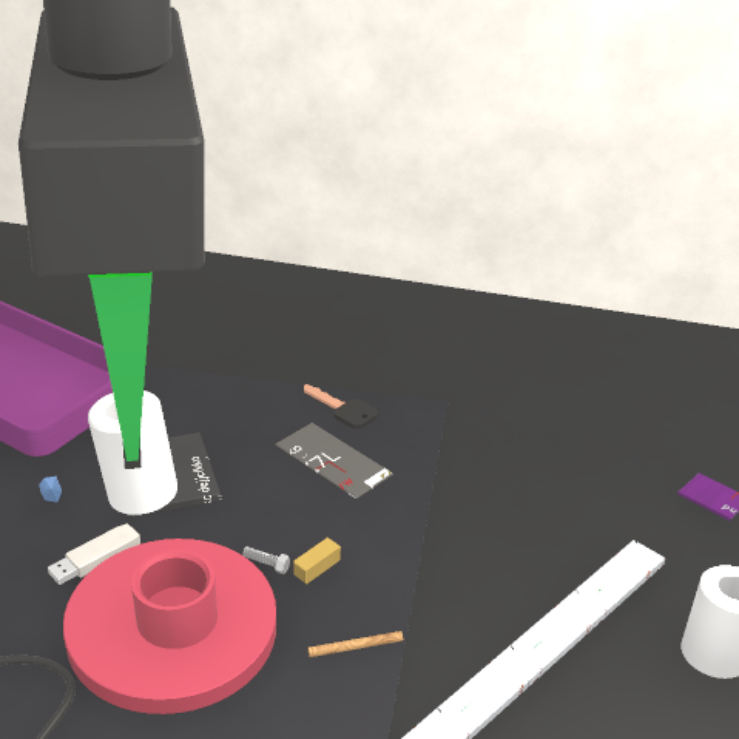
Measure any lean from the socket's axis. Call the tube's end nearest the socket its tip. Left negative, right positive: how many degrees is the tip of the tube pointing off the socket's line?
5°
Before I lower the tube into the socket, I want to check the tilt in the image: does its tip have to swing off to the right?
No
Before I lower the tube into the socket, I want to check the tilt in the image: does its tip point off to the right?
Yes
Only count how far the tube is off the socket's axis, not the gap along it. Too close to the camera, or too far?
Too close.
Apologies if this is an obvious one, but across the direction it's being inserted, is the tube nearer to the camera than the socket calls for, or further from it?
nearer
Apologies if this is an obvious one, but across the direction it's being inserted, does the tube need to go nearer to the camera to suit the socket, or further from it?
further
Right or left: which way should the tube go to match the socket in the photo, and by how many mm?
Right, 9.2 mm
